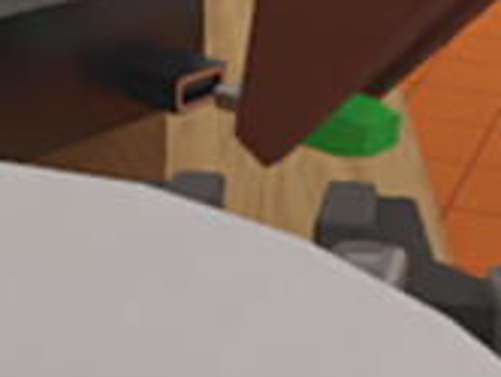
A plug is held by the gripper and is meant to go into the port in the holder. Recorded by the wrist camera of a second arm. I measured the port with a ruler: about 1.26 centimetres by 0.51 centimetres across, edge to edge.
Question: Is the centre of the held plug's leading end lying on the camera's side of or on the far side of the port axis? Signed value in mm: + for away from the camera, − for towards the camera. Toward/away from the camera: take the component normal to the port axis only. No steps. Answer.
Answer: -0.7

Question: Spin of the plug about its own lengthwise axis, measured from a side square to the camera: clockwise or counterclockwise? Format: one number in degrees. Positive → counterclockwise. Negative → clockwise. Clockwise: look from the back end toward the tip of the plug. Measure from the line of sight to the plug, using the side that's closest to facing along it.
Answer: 26

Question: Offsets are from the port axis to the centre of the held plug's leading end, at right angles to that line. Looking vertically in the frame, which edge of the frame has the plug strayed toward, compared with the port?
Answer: The top edge

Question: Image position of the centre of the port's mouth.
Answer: [202, 88]

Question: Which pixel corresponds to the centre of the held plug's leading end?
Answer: [234, 90]

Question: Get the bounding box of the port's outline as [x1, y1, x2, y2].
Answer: [181, 70, 222, 107]

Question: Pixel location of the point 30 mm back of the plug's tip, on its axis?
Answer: [347, 124]

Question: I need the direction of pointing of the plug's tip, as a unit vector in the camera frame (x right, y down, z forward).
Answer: [-0.80, -0.18, 0.57]

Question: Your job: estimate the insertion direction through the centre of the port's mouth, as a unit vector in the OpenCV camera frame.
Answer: [-0.82, -0.18, 0.54]

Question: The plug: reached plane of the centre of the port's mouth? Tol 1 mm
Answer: no

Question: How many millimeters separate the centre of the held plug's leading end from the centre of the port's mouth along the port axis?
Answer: 9.0 mm

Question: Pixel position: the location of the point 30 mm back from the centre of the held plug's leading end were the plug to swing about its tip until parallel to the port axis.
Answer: [349, 125]

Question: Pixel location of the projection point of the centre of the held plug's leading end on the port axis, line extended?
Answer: [233, 98]

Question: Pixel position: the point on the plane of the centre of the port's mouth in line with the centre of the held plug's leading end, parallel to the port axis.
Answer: [202, 81]
